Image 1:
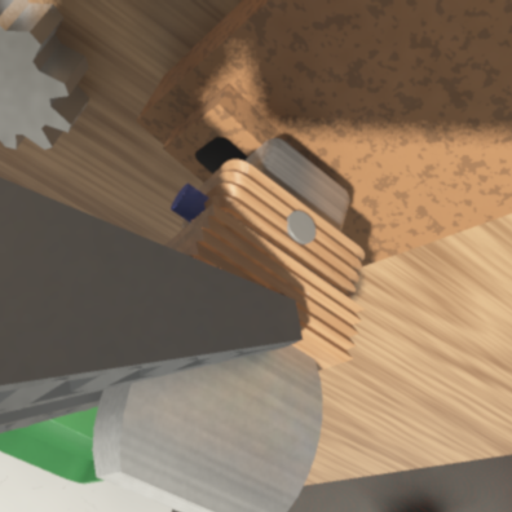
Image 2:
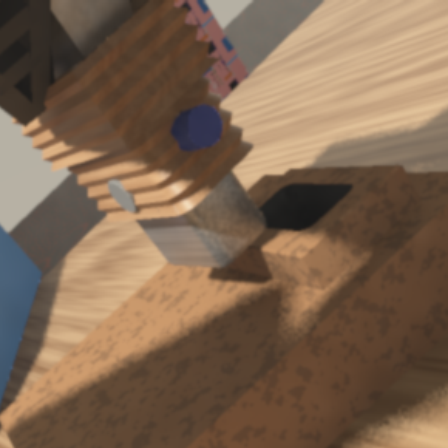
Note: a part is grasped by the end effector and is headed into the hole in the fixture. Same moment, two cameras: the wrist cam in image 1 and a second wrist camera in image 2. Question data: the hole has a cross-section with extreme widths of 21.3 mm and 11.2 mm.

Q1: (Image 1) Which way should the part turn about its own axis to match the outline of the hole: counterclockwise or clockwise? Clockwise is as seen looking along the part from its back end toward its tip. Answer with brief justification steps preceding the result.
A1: Across its tip, its midline runs from (260, 147) to (335, 206)
Matched to the hole, that would run from (263, 145) to (332, 208)
So it's rolled about 7° counterclockwise
Answer: Clockwise
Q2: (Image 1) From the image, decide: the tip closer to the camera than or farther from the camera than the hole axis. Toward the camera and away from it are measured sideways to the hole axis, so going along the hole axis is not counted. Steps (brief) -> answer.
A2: Image 1: tip at (299, 178), hole at (243, 177)
Image 2: tip at (216, 245), hole at (294, 205)
Let g be the gap along the axis, d the offset away from image 1's camera, and s the offset to the right in image 1
s ≈ 10.6 mm
In image 1 it looks -4.7 mm out along the axis: 0.76 g + 0.65 d - 0.03 s = -4.7
In image 2 it looks -14.0 mm across the axis (right is positive): 0.63 d - 0.78 s = -14.0
Solving: g = 2.0 mm, d = -9.1 mm
Answer: Closer
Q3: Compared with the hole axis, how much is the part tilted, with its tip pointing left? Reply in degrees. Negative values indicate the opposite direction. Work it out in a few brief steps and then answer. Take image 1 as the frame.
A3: Tip at (299, 178)
50 mm back along its center line: (219, 401)
If it were straight, that would be at (215, 400)
The difference has a component of 4.0 px right
At about 6.31 px/mm, that's 4.0 / 6.31 = 0.6 mm
Its back end leans asin(0.6 / 50) = 1° that way, so its tip points left
Answer: 1
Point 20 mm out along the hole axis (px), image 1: (211, 249)
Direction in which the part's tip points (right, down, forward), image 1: [0.25, -0.83, 0.50]
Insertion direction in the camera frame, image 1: [0.27, -0.82, 0.50]
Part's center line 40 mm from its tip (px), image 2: (65, 40)
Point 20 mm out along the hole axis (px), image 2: (228, 103)
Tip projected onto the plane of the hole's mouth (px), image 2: (223, 254)
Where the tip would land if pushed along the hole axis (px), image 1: (302, 171)
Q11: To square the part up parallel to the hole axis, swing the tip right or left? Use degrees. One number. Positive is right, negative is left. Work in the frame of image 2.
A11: -1
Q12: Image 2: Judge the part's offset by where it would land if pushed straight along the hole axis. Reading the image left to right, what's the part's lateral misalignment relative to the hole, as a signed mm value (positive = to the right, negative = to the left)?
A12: -14.0 mm
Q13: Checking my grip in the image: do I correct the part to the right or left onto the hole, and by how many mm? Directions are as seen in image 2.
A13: Right, 14.0 mm
